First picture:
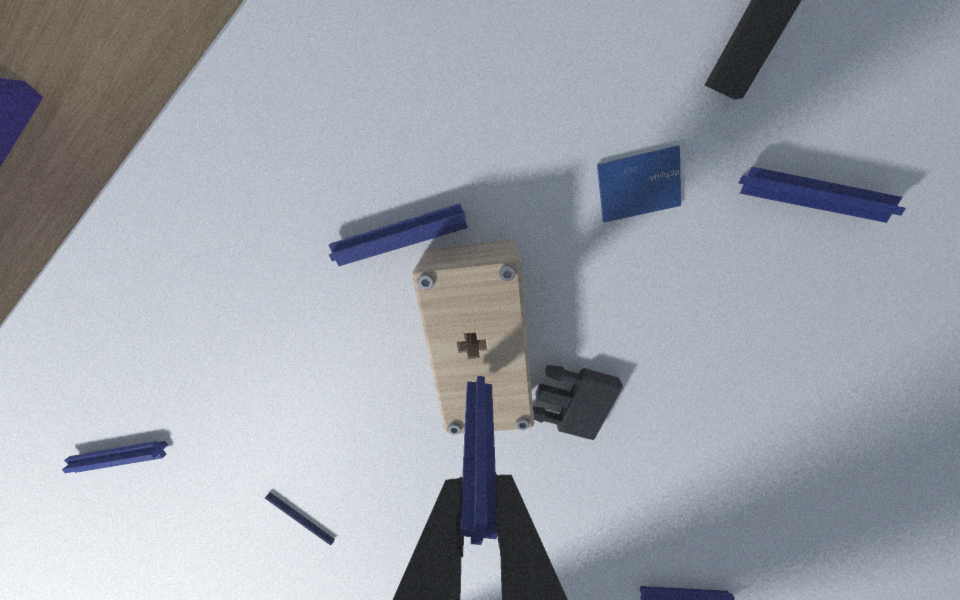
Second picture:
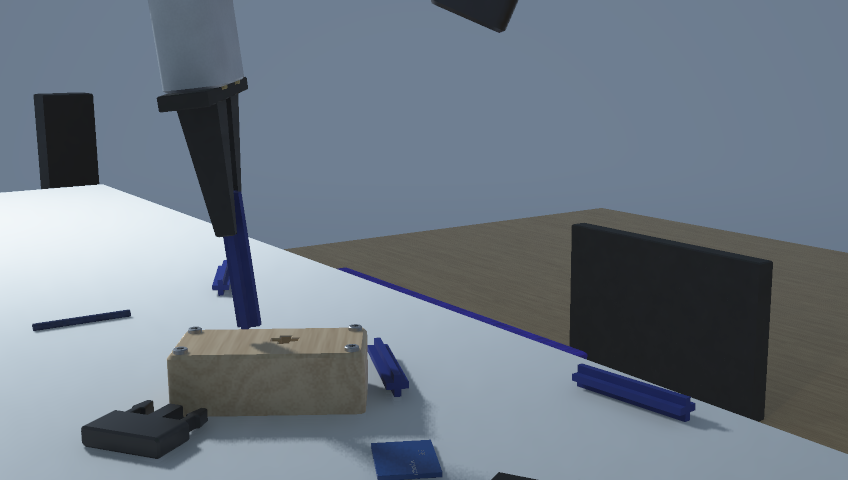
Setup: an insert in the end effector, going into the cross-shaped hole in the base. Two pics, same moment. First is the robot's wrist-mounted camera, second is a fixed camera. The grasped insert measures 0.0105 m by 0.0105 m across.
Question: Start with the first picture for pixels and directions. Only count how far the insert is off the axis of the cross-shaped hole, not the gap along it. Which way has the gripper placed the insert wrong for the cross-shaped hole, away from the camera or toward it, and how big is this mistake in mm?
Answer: Away from the camera, 14.9 mm.
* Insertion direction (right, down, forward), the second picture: [0.01, 0.98, 0.19]
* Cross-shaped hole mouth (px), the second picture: [284, 339]

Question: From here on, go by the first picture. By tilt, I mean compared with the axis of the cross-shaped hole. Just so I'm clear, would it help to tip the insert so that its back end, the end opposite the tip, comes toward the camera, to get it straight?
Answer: Yes
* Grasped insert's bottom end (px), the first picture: [479, 385]
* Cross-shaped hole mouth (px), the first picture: [472, 345]
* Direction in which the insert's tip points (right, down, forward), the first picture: [0.00, -0.49, 0.87]

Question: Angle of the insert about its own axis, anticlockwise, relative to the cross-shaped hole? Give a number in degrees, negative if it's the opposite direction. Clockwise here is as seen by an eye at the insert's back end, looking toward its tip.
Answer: -16

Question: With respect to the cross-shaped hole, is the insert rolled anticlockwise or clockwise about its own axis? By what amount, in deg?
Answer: 16° clockwise

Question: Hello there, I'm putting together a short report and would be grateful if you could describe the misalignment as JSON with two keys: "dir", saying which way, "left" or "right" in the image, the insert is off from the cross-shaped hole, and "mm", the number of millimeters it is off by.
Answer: {"dir": "right", "mm": 4.1}
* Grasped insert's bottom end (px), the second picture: [249, 325]

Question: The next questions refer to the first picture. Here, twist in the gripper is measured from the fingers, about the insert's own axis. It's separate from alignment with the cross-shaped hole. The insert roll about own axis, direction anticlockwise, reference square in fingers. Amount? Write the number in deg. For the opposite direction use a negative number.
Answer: -16
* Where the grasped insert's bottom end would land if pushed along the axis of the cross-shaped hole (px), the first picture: [479, 375]
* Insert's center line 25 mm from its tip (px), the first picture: [479, 433]
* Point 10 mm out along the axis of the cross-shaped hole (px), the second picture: [284, 318]
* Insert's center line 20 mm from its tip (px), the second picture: [242, 282]
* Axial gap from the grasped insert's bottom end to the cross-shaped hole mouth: 7.0 mm
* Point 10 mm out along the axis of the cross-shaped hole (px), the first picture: [471, 358]
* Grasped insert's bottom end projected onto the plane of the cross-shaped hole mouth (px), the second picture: [250, 340]

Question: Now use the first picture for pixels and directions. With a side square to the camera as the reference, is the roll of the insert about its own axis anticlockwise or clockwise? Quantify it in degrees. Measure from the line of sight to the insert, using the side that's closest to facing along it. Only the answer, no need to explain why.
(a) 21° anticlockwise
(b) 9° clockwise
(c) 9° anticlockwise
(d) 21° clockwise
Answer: b
